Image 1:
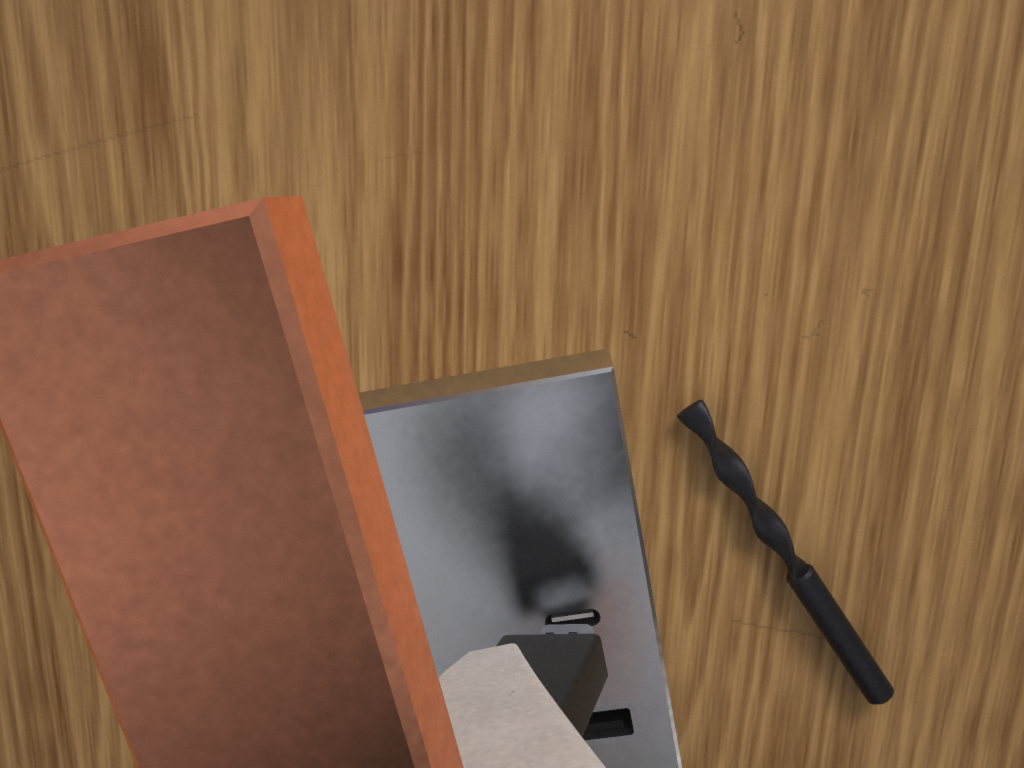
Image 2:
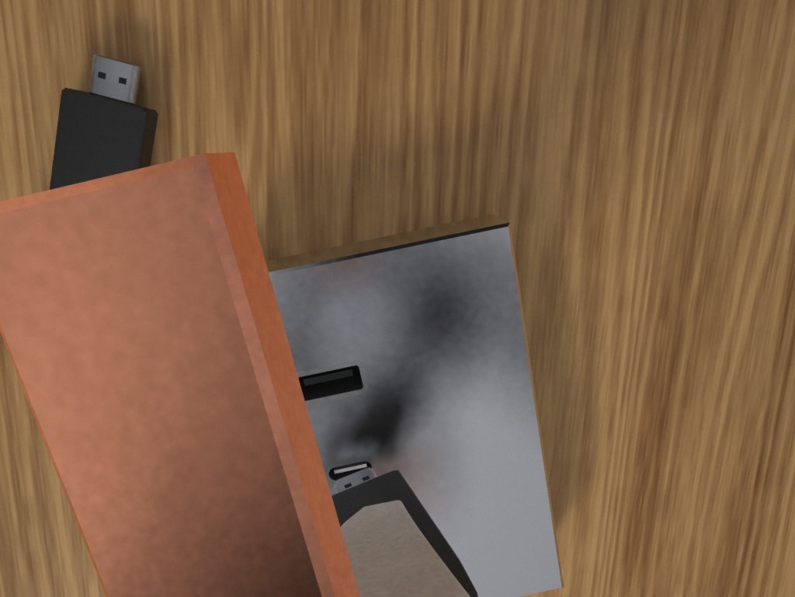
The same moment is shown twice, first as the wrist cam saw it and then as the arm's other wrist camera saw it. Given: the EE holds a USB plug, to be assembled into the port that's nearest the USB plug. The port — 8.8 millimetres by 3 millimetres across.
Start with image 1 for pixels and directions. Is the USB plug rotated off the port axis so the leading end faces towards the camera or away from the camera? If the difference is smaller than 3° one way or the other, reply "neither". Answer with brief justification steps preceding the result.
Leading end at [568, 631]
10 mm back along its center line: [548, 665]
If it were straight, that would be at [568, 669]
The difference has a component of 1.9 px towards the camera
At about 6.3 px/mm, that's 1.9 / 6.3 = 0.3 mm
Its tail end leans asin(0.3 / 10) = 2° that way, so its leading end points away from the camera
Final answer: neither

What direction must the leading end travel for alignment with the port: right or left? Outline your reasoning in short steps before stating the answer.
Leading end at [568, 631], port at [572, 620]
Gap along the axis ≈ 3.0 mm
Pushed straight in, it lands at [568, 620]
Its miss has a component of 4.2 px left
Scale that way ≈ 6.4 px/mm
Offset = 4.2 / 6.4 = 0.7 mm
Final answer: Right

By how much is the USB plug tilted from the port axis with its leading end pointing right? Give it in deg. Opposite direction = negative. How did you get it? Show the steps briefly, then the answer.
Leading end at [568, 631]
10 mm back along its center line: [548, 665]
If it were straight, that would be at [568, 669]
The difference has a component of 20.0 px left
At about 7.12 px/mm, that's 20.0 / 7.12 = 2.8 mm
Its tail end leans asin(2.8 / 10) = 16° that way, so its leading end points right
Final answer: 16

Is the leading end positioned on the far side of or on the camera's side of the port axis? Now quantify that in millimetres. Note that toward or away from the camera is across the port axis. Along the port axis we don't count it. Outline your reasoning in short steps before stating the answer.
Image 1: leading end at [568, 631], port at [572, 620]
Image 2: leading end at [353, 478], port at [350, 470]
Let g be the gap along the axis, d the offset away from image 1's camera, and s the offset to the right in image 1
s ≈ -0.7 mm
In image 1 it looks 1.6 mm out along the axis: 0.51 g + 0.86 d = 1.6
In image 2 it looks 1.4 mm out along the axis: 0.5 g - 0.86 d + 0.05 s = 1.4
Solving: g = 3.0 mm, d = 0.1 mm
Final answer: Far side, 0.1 mm
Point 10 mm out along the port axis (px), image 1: [573, 656]
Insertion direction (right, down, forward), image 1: [0.07, -0.23, 0.97]
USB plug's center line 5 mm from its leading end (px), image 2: [361, 492]
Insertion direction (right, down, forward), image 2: [-0.07, -0.24, 0.97]
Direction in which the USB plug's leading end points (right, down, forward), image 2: [-0.35, -0.25, 0.90]
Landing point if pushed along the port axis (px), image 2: [353, 470]
